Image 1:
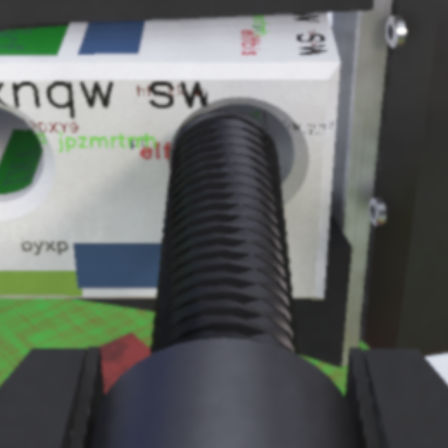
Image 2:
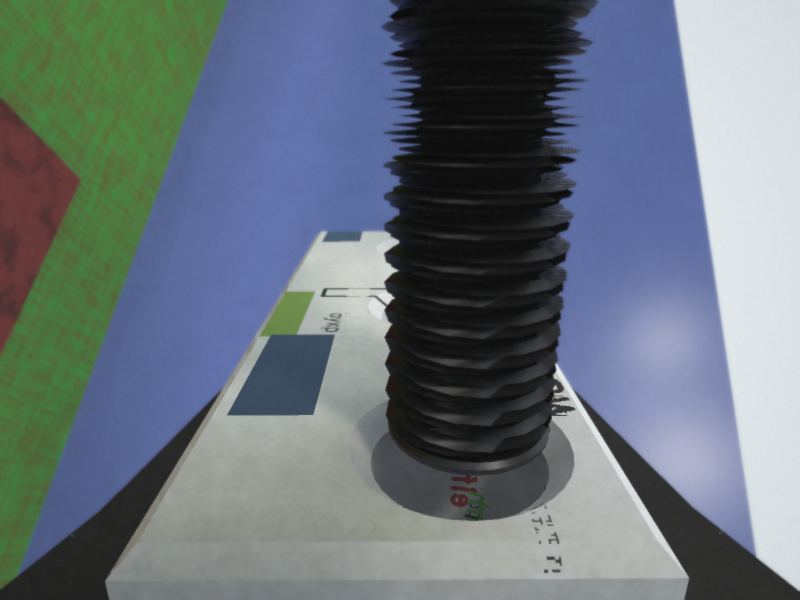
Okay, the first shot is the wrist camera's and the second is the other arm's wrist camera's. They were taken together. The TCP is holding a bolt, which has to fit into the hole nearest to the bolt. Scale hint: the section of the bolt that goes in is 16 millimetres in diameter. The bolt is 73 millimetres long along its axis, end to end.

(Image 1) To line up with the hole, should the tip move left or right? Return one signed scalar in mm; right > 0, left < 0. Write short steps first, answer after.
Tip at [224, 156], hole at [238, 161]
Gap along the axis ≈ 0.2 mm
Pushed straight in, it lands at [224, 155]
Its miss has a component of 14.1 px left
Scale that way ≈ 6.81 px/mm
Offset = 14.1 / 6.81 = 2.1 mm
Final answer: 2.1
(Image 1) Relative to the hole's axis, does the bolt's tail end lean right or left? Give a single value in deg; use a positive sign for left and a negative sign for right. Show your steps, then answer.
Tip at [224, 156]
50 mm back along its center line: [224, 389]
If it were straight, that would be at [224, 389]
The difference has a component of 0.1 px right
At about 9.83 px/mm, that's 0.1 / 9.83 = 0.0 mm
Its tail end leans asin(0.0 / 50) = 0° that way
Final answer: 0
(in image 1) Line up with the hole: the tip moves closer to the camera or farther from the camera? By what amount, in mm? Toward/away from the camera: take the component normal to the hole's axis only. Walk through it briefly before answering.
Image 1: tip at [224, 156], hole at [238, 161]
Image 2: tip at [466, 428], hole at [459, 442]
Let g be the gap along the axis, d the offset away from image 1's camera, and s the offset to the right in image 1
s ≈ -2.1 mm
In image 1 it looks -0.8 mm out along the axis: 0.48 g + 0.88 d + 0.01 s = -0.8
In image 2 it looks 1.4 mm out along the axis: 0.83 g - 0.08 d - 0.55 s = 1.4
Solving: g = 0.2 mm, d = -1.0 mm
Final answer: farther, 1.0 mm
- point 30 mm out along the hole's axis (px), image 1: [241, 280]
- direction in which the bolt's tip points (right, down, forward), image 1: [0.02, -0.53, 0.85]
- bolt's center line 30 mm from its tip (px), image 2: [482, 100]
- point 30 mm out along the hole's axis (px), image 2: [473, 102]
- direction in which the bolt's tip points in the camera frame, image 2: [0.00, 0.94, 0.34]
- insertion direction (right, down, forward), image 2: [0.00, 0.94, 0.34]
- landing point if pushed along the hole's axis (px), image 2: [466, 429]
